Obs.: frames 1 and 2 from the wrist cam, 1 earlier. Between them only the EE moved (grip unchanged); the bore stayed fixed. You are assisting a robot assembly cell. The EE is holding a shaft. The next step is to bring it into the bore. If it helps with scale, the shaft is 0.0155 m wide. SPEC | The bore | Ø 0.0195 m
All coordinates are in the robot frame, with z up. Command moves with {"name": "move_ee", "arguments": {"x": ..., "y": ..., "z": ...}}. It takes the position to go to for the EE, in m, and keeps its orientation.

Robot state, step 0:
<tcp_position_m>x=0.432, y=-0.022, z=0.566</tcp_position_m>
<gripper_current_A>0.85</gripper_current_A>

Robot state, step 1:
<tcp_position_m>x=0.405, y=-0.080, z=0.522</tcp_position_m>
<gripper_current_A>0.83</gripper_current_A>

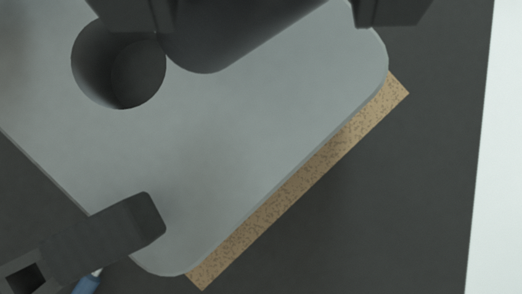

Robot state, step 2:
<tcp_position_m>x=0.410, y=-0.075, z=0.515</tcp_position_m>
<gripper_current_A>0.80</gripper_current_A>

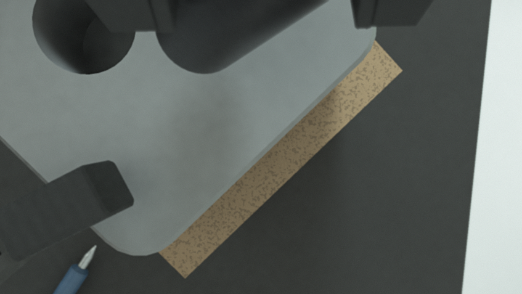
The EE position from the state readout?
x=0.410, y=-0.075, z=0.515
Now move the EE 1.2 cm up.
{"name": "move_ee", "arguments": {"x": 0.410, "y": -0.075, "z": 0.527}}
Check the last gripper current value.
0.80 A
